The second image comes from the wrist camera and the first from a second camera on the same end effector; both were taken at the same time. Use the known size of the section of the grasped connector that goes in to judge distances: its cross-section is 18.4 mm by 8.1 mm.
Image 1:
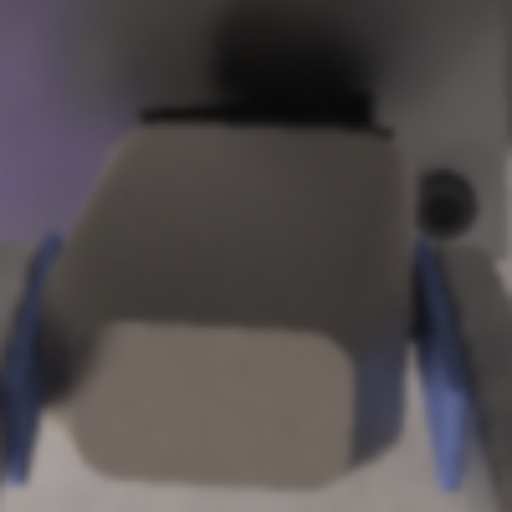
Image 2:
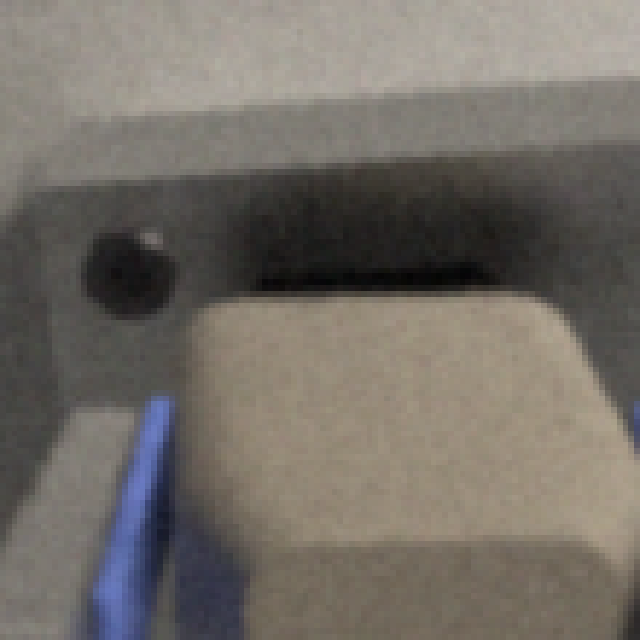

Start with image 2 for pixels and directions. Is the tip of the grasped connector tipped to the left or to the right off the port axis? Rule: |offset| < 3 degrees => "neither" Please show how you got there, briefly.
Tip at [358, 358]
30 mm back along its center line: [410, 558]
If it were straight, that would be at [344, 566]
The difference has a component of 65.5 px to the right
At about 21.2 px/mm, that's 65.5 / 21.2 = 3.1 mm
Its rear end leans asin(3.1 / 30) = 6° that way, so its tip points to the left
=> left
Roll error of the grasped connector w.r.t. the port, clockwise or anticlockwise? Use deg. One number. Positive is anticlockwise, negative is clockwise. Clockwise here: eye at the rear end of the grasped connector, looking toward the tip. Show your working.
Across its tip, its midline runs from [202, 362] to [512, 355]
Matched to the port, that would run from [203, 375] to [512, 342]
So it's rolled about 5° clockwise
=> -5
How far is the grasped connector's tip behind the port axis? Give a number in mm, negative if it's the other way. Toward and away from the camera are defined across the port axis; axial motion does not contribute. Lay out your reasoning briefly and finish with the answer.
Image 2: tip at [358, 358], port at [374, 335]
Image 1: tip at [272, 170], port at [260, 151]
Let g be the gap along the axis, d the offset away from image 2's camera, and s the offset to the right in image 2
s ≈ -0.9 mm
In image 2 it looks 1.4 mm out along the axis: 0.32 g + 0.95 d + 0.01 s = 1.4
In image 1 it looks 1.5 mm out along the axis: 0.32 g - 0.94 d - 0.09 s = 1.5
Solving: g = 4.4 mm, d = 0.0 mm
=> 0.0
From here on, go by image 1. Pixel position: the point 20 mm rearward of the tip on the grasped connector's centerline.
[246, 271]
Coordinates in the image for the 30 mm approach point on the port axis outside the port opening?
[265, 300]
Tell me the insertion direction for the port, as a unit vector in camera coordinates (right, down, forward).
[0.05, -0.40, 0.92]
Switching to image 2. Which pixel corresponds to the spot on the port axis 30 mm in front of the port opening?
[364, 530]
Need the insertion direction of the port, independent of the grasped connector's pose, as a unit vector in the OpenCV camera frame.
[0.05, -0.38, 0.92]
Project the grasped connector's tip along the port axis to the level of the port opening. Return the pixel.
[360, 334]
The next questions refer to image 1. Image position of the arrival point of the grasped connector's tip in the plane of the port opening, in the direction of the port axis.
[271, 152]
